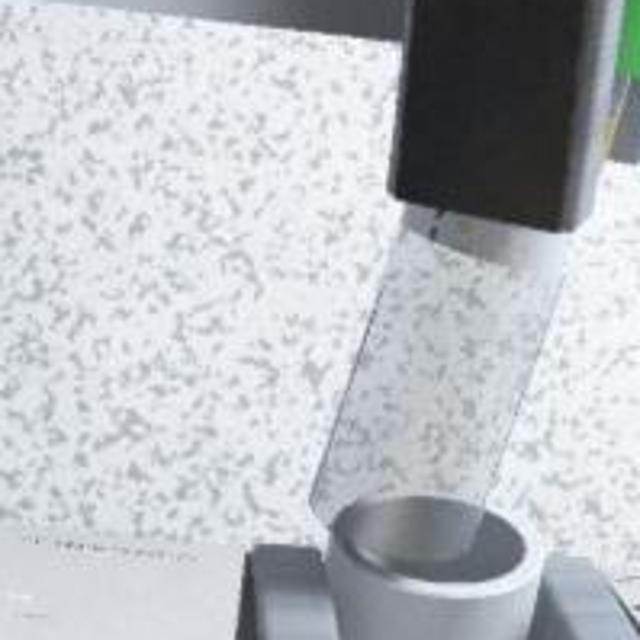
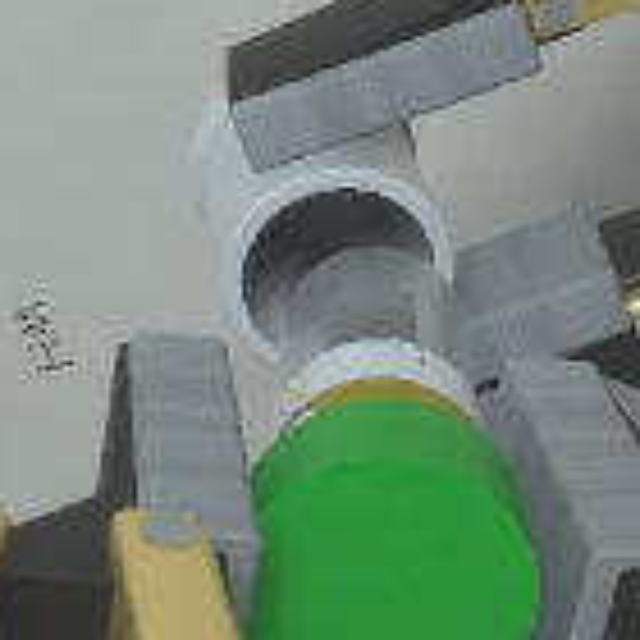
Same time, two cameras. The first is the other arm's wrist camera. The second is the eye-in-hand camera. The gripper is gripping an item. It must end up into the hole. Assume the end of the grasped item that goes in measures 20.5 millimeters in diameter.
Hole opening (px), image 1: (438, 538)
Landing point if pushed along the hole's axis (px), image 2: (369, 322)
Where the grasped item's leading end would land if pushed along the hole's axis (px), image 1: (384, 541)
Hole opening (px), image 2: (338, 277)
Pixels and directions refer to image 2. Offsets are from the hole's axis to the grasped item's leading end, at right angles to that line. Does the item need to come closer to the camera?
Yes.
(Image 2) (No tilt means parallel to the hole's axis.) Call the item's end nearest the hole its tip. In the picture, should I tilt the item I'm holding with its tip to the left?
Yes
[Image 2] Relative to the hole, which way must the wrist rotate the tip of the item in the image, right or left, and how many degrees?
Left, 5 degrees
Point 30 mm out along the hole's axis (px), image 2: (377, 396)
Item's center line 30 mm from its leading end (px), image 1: (465, 301)
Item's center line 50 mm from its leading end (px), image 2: (377, 486)
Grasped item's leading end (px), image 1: (386, 527)
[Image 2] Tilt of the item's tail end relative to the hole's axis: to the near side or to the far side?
Near side
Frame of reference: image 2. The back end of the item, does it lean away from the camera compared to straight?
No
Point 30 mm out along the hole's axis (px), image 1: (475, 315)
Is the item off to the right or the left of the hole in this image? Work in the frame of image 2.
The right
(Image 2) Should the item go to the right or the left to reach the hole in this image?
The left
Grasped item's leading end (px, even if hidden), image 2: (372, 330)
